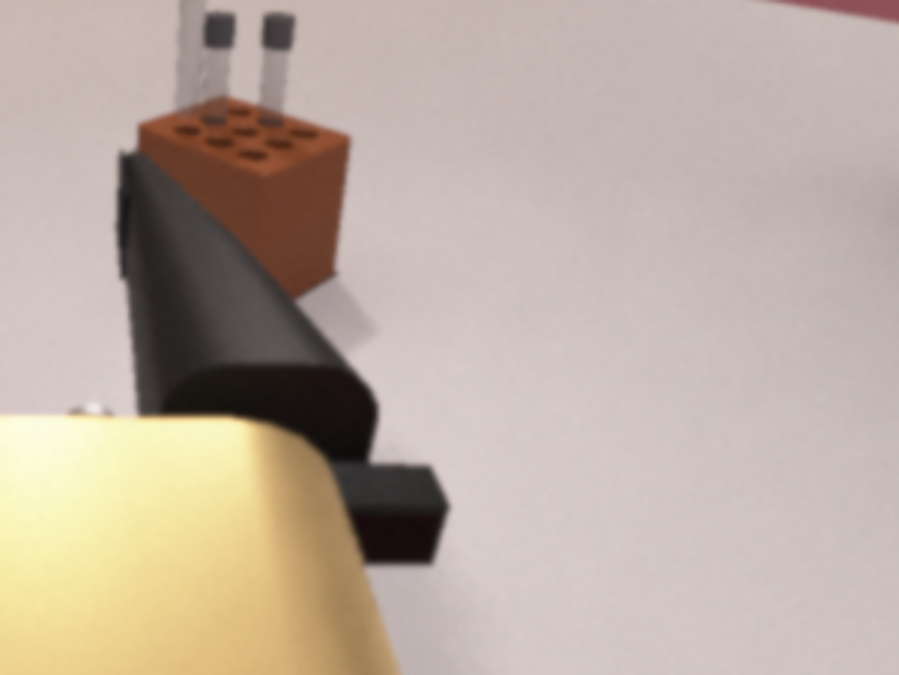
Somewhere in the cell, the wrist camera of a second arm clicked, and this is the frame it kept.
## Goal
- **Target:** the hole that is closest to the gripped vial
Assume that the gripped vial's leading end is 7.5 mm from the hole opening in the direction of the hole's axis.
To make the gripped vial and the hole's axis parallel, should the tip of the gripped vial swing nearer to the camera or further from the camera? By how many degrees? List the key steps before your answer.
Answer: If it were straight, the gripped vial would be seen about 70° from end-on
It's seen about 69° from end-on
Its rear end leans 70 - 69 = 1° nearer to the camera, so its tip points further from the camera
Answer: 1° nearer

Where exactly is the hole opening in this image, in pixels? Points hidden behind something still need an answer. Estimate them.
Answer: (187, 129)

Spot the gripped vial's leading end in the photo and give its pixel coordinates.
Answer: (187, 113)

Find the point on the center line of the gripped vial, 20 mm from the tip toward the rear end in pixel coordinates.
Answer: (189, 62)

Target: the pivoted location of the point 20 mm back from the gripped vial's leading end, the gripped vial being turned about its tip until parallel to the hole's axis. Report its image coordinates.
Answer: (189, 62)

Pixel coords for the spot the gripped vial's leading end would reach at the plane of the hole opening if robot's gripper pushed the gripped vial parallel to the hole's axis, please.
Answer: (186, 132)

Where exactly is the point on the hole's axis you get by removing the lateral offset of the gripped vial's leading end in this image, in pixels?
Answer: (188, 110)
